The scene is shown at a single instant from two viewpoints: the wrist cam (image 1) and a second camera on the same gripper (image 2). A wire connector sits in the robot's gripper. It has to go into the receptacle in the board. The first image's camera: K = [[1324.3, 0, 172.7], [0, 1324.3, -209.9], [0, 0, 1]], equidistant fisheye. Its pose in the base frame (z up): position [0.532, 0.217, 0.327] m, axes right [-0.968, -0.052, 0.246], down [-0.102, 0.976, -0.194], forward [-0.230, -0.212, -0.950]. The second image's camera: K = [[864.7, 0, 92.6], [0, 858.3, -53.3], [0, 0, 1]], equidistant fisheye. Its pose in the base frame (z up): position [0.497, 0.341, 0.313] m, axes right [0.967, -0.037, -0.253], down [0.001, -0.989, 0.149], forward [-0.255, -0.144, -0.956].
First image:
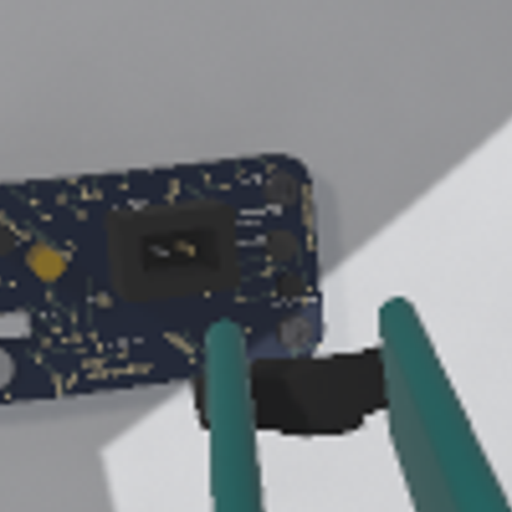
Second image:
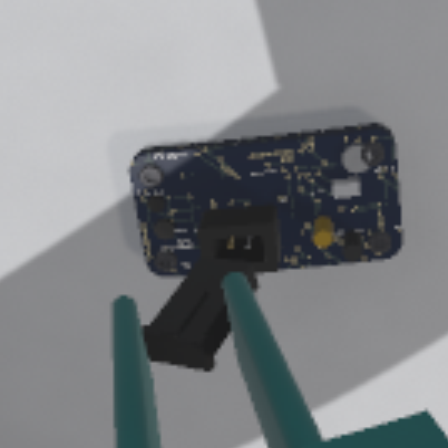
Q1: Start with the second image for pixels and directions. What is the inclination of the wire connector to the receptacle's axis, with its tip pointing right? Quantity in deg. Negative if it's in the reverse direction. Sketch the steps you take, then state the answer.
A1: Tip at (229, 271)
20 mm back along its center line: (180, 342)
If it were straight, that would be at (216, 328)
The difference has a component of 32.0 px left
At about 5.84 px/mm, that's 32.0 / 5.84 = 5.5 mm
Its rear end leans asin(5.5 / 20) = 16° that way, so its tip points right
So: 16
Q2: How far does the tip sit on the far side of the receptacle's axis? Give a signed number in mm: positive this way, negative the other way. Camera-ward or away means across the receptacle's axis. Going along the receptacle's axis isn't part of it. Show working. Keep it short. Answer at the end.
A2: The second image: tip at (229, 271), receptacle at (238, 250)
The first image: tip at (230, 394), receptacle at (180, 253)
Let g be the gap along the axis, d the offset away from the second image's camera, and s the offset to the right in the second image
s ≈ -0.8 mm
In the second image it looks 4.3 mm out along the axis: 0.49 g + 0.87 d = 4.3
In the first image it looks 12.6 mm across the axis (down is positive): -0.95 d + 0.31 s = 12.6
Solving: g = 32.8 mm, d = -13.5 mm
So: -13.5
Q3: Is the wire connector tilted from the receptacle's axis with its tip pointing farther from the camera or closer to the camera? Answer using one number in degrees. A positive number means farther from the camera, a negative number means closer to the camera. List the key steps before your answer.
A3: Tip at (229, 271)
20 mm back along its center line: (180, 342)
If it were straight, that would be at (216, 328)
The difference has a component of 26.0 px farther from the camera
At about 4.64 px/mm, that's 26.0 / 4.64 = 5.6 mm
Its rear end leans asin(5.6 / 20) = 16° that way, so its tip points closer to the camera
So: -16
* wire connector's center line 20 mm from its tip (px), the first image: (333, 391)
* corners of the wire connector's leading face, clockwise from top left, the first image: (188, 379), (260, 358), (271, 407), (199, 431)
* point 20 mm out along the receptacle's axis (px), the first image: (218, 274)
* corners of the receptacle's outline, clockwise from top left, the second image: (211, 239), (262, 235), (265, 261), (215, 265)
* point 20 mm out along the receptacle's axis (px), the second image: (228, 295)
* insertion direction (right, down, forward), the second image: [0.25, -0.15, 0.96]
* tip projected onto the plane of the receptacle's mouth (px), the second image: (245, 199)
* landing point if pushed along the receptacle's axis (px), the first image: (166, 341)
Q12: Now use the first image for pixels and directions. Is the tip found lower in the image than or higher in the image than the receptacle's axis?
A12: lower
